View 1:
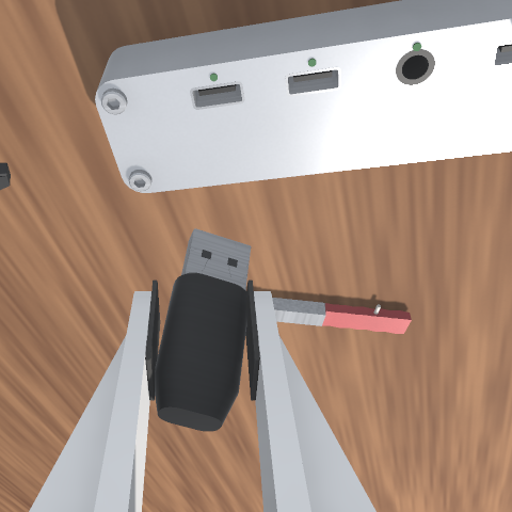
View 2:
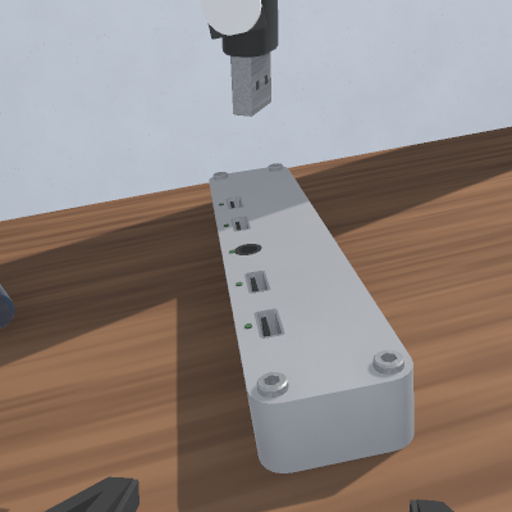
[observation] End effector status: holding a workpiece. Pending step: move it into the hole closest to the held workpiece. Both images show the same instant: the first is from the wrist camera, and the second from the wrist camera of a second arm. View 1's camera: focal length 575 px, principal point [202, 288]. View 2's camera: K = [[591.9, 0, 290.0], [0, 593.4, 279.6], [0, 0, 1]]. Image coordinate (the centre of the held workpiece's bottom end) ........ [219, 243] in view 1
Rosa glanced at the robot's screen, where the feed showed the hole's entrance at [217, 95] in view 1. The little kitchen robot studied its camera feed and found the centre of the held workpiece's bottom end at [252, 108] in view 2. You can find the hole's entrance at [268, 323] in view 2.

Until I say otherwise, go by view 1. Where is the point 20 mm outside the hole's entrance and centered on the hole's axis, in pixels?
[213, 139]
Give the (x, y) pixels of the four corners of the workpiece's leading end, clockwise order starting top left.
[194, 227], [251, 245], [243, 258], [188, 240]
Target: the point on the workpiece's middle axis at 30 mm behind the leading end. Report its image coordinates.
[197, 375]
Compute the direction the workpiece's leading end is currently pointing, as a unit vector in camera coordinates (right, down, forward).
[0.14, -0.80, 0.58]
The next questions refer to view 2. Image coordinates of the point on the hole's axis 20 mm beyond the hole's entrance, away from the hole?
[258, 251]
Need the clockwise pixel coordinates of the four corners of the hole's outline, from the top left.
[256, 313], [274, 309], [282, 333], [262, 337]
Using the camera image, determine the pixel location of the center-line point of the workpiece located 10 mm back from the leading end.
[251, 60]
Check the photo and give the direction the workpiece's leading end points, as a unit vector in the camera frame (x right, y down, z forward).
[0.00, 0.85, 0.52]
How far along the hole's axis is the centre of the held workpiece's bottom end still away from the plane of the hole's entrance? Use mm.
52.5 mm
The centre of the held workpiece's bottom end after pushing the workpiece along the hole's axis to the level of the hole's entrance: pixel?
[280, 316]
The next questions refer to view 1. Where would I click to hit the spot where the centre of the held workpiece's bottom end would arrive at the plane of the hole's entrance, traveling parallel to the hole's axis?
[228, 106]
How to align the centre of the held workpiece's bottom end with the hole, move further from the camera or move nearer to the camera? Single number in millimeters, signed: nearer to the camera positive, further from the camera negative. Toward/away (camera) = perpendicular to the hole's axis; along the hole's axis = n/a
2.6
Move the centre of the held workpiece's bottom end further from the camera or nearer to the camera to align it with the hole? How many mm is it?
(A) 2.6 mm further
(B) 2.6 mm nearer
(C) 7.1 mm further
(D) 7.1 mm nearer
B
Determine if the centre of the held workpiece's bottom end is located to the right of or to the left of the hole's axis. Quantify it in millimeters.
Right, 3.2 mm
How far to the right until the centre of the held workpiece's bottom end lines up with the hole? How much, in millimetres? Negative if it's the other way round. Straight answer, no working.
-3.2
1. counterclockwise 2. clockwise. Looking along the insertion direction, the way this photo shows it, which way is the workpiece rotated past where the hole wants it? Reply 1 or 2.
2
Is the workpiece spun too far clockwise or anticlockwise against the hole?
clockwise
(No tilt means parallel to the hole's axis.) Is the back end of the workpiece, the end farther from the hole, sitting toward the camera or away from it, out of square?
Away from it
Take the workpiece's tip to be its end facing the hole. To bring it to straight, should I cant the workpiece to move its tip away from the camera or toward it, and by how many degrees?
Tip away from the camera, 6°
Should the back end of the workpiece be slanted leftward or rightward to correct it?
It should be slanted rightward.
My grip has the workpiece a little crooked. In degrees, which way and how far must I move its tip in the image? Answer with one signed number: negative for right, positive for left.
4°
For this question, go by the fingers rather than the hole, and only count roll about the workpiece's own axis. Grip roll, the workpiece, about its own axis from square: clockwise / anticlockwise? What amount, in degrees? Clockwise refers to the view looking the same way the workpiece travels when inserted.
Clockwise, 17°
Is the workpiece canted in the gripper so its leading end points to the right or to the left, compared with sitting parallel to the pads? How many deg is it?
Right, 8°
